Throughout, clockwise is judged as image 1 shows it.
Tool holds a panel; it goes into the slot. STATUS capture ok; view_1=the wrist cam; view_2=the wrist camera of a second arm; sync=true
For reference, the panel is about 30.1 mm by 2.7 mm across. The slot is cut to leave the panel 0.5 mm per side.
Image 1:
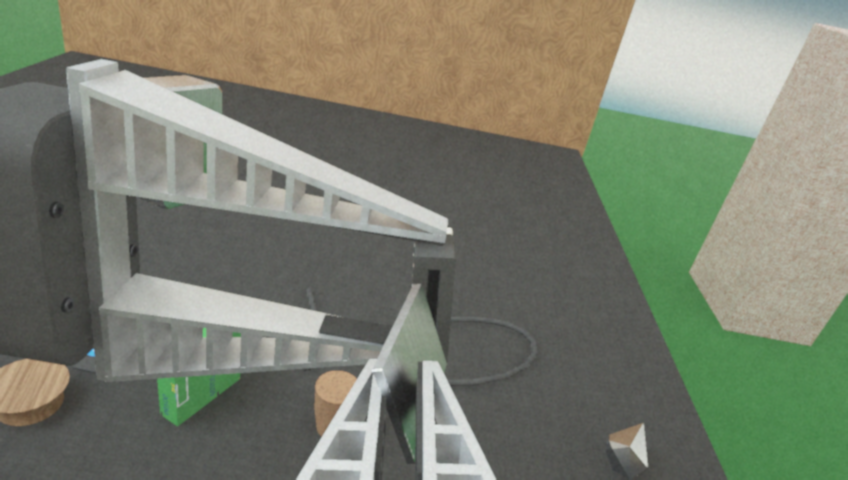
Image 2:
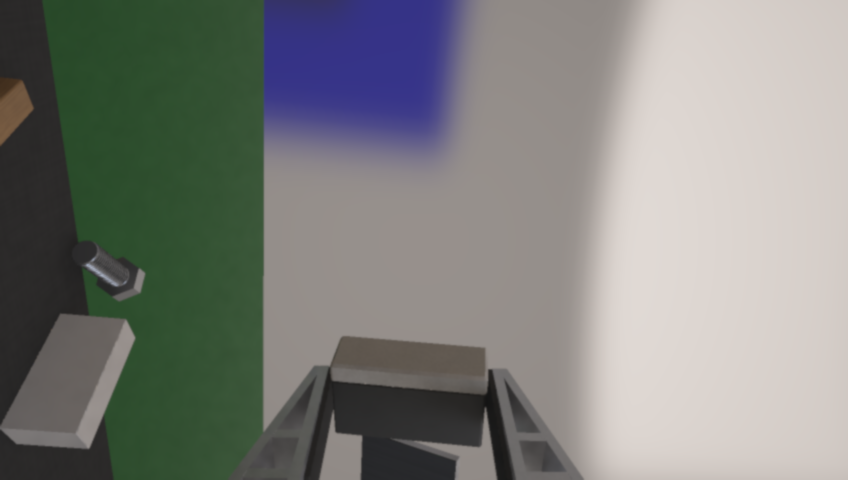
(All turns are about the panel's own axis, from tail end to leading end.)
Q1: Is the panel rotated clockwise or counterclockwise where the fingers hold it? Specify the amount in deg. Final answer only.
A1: 19 degrees counterclockwise
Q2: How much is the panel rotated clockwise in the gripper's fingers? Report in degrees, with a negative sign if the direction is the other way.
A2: -19
